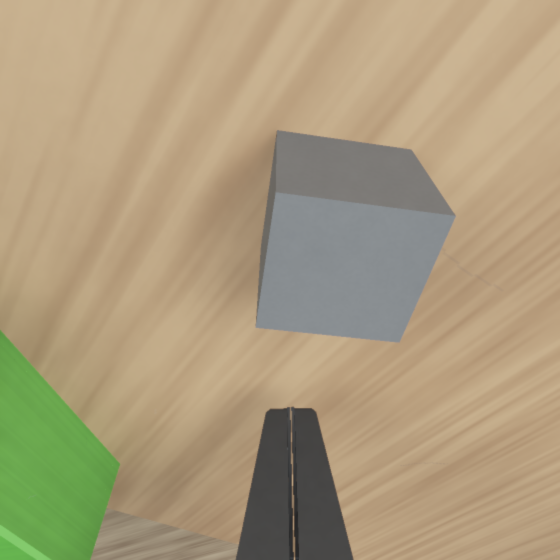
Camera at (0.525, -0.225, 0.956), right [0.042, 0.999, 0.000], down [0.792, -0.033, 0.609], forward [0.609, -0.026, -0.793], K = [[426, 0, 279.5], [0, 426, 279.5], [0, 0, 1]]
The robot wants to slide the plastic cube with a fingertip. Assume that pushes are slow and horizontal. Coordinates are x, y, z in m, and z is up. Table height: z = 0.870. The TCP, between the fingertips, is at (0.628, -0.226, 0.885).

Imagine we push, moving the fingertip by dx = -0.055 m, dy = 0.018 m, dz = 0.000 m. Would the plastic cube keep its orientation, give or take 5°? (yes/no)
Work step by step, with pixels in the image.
The push goes from (290, 414) to (371, 247).
In the image, it goes mostly up.
The center of mass is at (337, 234).
The push's line passes right of the center of mass.
Pushing up, right of the center of mass, turns it counterclockwise.
Answer: no
